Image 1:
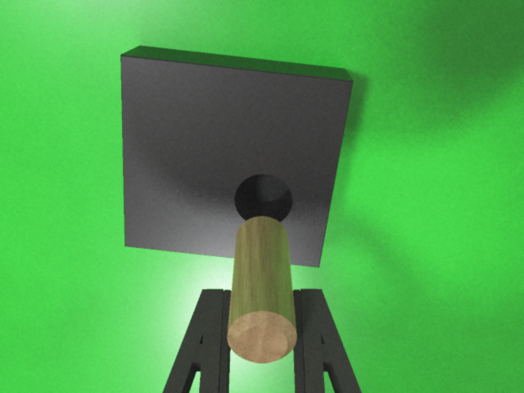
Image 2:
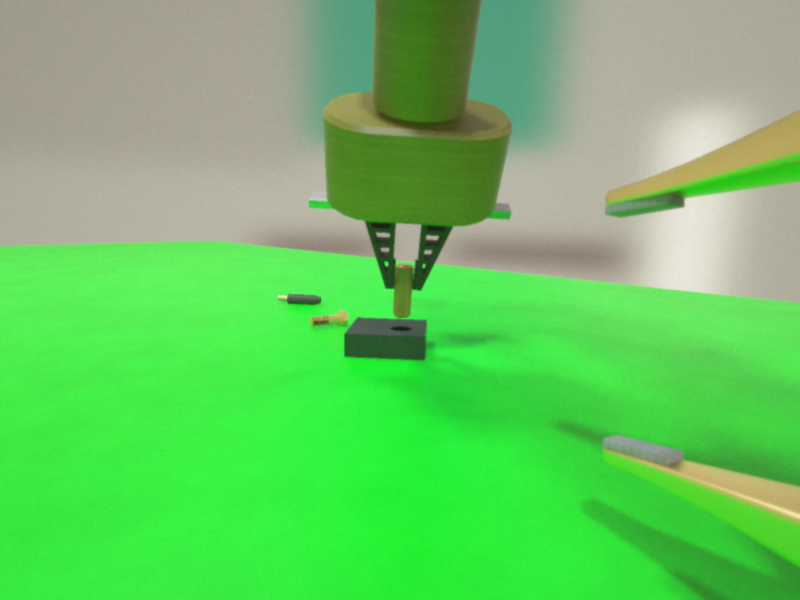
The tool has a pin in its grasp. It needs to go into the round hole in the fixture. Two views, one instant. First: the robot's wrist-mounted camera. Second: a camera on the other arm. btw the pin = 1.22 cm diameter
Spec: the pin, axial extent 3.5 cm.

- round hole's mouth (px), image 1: (263, 201)
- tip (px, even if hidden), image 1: (262, 234)
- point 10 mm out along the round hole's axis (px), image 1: (262, 219)
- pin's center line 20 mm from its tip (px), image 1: (262, 288)
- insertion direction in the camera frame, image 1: [0.04, -0.42, 0.91]
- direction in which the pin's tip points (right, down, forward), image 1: [0.00, -0.47, 0.88]
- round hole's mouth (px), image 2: (401, 328)
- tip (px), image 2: (401, 316)
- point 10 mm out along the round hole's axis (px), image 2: (401, 314)
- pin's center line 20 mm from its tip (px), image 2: (403, 286)
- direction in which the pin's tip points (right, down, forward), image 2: [-0.06, 0.97, 0.23]
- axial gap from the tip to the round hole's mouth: 9.4 mm
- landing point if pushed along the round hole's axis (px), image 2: (401, 330)
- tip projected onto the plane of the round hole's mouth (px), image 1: (263, 216)
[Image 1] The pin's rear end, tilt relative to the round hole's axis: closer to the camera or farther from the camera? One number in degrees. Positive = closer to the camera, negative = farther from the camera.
-3
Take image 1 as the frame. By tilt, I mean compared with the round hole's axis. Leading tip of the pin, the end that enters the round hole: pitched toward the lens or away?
Toward the lens
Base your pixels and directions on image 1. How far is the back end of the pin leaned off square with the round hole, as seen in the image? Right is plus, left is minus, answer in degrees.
2°
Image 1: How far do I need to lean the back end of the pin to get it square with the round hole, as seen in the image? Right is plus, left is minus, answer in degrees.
-2°
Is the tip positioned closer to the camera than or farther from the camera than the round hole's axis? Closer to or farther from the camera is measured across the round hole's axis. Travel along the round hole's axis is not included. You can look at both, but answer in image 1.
farther
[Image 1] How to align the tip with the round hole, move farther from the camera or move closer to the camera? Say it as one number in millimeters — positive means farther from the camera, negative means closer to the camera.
-4.4
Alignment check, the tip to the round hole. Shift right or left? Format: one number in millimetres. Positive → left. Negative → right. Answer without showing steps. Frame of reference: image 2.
0.1
